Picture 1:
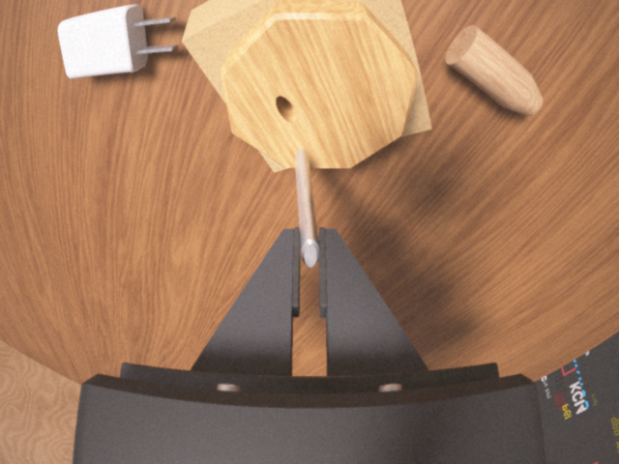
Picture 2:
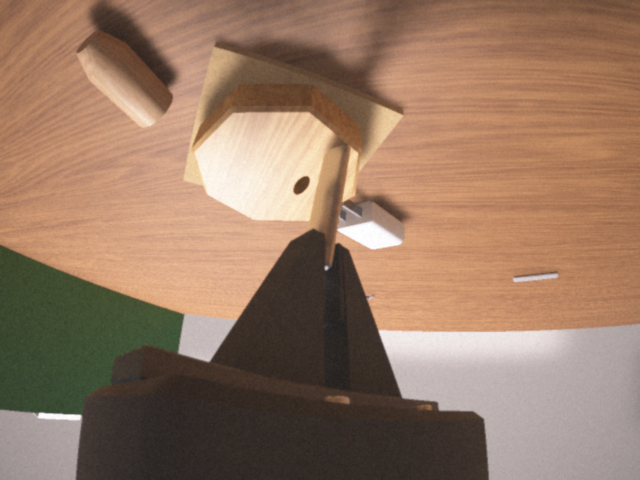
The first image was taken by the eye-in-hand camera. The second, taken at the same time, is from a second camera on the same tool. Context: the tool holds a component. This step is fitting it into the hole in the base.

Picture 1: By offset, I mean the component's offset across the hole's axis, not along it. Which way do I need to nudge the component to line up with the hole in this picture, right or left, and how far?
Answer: Left, 7 mm
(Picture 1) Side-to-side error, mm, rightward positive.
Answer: 7 mm
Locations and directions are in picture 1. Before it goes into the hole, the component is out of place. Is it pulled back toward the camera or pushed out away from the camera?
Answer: Pushed out
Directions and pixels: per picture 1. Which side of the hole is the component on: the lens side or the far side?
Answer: the far side
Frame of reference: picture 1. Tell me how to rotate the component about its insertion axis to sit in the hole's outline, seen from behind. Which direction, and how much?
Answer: Counterclockwise, 23 degrees
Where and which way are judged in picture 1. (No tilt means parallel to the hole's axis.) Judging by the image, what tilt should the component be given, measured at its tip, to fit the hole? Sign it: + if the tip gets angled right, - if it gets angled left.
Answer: 4°
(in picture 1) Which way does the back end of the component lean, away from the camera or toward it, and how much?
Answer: Toward the camera, 9 degrees.
